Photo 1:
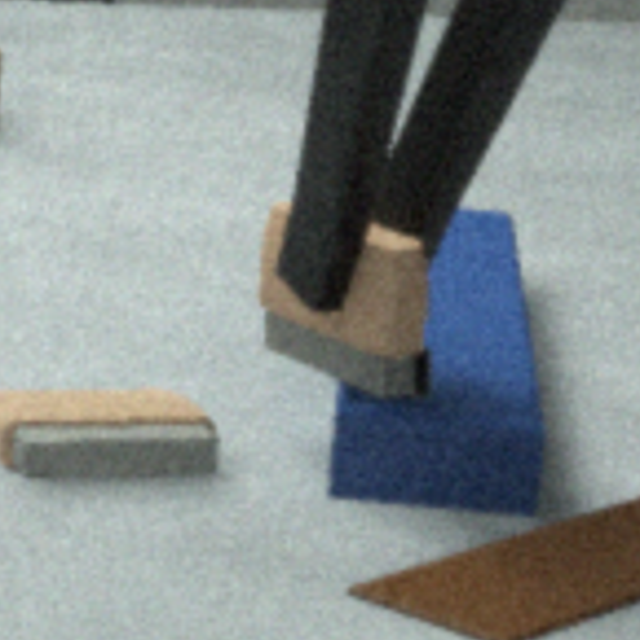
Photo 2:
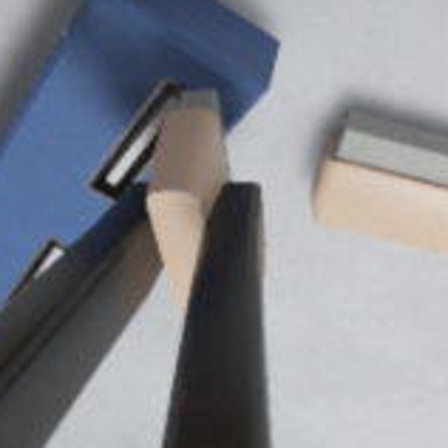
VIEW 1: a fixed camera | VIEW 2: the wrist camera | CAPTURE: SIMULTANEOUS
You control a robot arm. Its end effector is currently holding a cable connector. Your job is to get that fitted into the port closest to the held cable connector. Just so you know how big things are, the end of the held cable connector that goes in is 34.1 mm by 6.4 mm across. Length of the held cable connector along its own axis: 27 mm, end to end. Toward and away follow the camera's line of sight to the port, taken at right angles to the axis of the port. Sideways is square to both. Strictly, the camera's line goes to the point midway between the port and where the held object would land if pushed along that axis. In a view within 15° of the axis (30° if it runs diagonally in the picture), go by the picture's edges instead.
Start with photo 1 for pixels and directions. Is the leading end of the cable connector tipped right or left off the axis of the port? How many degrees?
Right, 1 degree
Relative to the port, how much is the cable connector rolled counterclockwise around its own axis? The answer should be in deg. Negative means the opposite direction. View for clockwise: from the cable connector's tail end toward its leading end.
+40
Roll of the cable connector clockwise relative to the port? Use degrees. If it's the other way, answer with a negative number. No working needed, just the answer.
-40
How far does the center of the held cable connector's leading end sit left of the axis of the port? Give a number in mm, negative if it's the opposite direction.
+13
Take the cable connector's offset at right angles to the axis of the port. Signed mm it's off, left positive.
13 mm
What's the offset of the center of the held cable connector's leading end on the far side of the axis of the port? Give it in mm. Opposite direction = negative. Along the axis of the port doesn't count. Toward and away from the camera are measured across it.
-6
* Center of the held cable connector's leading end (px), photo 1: (335, 370)
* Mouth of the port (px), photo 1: (408, 370)
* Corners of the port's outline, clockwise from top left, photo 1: (390, 345), (427, 348), (427, 398), (388, 394)
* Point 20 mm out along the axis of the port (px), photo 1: (419, 261)
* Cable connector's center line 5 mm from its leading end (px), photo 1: (337, 343)
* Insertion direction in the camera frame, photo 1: [-0.09, 0.98, 0.17]
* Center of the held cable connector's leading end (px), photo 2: (212, 161)
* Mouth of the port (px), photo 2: (140, 145)
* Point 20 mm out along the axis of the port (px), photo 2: (112, 221)
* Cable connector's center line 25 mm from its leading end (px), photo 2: (190, 260)
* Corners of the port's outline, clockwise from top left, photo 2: (168, 80), (199, 99), (116, 202), (88, 186)
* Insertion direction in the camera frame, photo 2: [0.04, -0.71, 0.70]
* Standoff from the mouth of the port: 0 mm
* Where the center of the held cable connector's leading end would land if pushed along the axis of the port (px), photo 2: (212, 160)
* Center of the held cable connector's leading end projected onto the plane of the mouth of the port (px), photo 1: (335, 373)
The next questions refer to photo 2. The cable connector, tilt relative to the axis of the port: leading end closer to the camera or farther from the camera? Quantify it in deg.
Farther, 2 degrees
